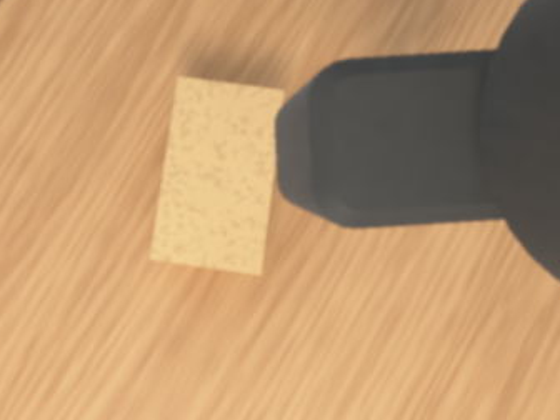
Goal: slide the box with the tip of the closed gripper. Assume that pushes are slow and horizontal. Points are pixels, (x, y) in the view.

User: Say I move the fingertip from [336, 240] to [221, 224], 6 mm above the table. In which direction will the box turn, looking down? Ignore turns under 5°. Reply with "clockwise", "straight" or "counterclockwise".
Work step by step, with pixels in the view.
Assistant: In the view, it goes mostly left.
The center of mass is at [218, 177].
The push's line passes below the center of mass.
Pushing left, below the center of mass, turns it clockwise.
Answer: clockwise
